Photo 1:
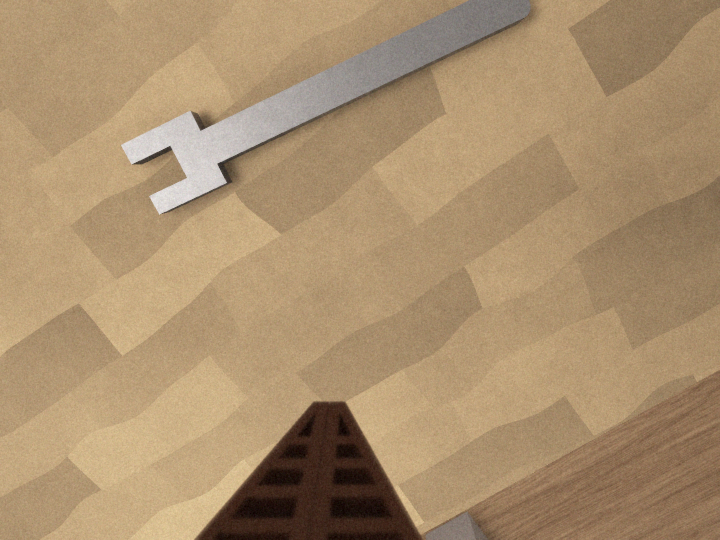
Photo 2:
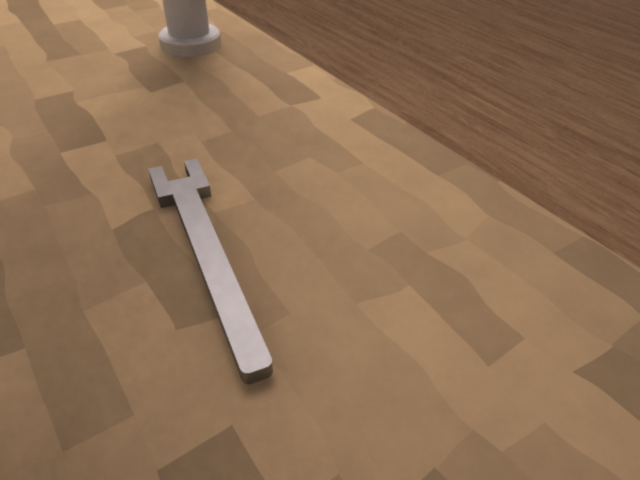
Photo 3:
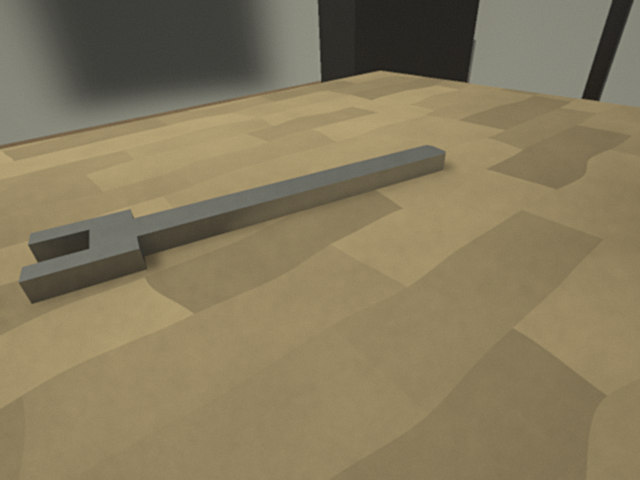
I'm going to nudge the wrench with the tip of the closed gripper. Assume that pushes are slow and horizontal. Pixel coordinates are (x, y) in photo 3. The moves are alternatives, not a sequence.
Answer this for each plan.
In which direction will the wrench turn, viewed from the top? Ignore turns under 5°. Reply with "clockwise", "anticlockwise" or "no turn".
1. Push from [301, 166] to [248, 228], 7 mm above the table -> clockwise
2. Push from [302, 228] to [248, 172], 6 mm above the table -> anticlockwise
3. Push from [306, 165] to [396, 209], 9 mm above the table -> clockwise
